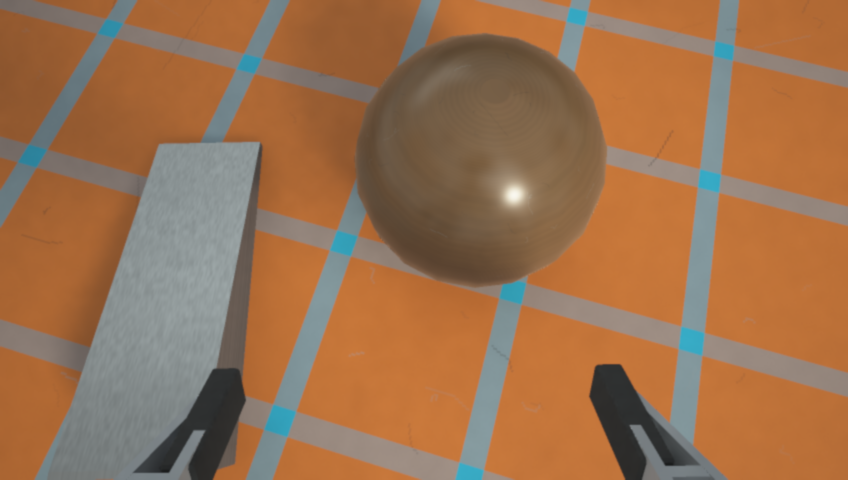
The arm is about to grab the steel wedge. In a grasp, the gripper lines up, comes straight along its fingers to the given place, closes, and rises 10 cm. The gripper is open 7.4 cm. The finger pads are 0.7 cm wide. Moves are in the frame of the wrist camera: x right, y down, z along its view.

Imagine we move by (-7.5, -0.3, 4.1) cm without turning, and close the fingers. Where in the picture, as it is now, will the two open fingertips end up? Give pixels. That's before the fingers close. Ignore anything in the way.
(42, 334) and (293, 331)

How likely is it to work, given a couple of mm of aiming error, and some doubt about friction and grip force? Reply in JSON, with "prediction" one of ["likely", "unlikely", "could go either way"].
{"prediction": "likely"}

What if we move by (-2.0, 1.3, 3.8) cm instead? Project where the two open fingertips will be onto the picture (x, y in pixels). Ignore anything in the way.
(222, 389) and (477, 386)

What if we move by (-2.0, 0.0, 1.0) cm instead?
(173, 371) and (490, 367)
